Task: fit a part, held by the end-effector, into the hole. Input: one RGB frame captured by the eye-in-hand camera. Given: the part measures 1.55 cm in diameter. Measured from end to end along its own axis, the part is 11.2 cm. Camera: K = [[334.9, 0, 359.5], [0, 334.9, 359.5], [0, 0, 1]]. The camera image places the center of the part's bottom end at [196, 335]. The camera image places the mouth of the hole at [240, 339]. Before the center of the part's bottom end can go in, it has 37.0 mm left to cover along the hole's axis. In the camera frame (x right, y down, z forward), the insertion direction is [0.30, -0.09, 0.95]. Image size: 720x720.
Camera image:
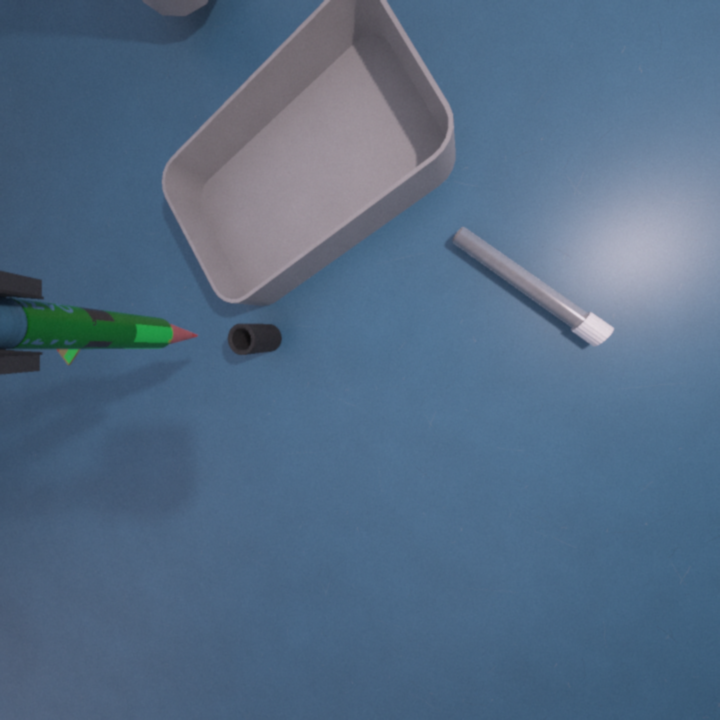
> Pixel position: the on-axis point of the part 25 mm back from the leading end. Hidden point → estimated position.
[169, 334]
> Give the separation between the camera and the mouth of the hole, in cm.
25.0 cm
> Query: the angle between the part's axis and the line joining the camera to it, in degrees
30.2
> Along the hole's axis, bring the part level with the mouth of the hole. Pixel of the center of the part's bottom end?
[236, 334]
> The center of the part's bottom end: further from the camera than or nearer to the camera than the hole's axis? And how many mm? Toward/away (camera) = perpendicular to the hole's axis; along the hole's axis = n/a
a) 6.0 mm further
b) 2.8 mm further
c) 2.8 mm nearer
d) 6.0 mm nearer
b
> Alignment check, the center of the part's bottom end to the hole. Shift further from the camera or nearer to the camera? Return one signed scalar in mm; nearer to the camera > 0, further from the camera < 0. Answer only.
2.8
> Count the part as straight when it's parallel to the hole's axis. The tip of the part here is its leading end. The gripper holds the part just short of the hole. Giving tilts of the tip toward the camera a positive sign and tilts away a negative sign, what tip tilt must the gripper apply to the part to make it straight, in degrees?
+13.7°
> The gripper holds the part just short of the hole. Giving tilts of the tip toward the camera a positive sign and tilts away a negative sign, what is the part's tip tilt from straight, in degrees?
-13.7°
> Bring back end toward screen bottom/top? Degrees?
Toward screen bottom, 2.8°
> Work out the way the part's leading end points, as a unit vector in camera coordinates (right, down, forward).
[0.07, -0.04, 1.00]
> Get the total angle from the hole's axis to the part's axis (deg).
14.0
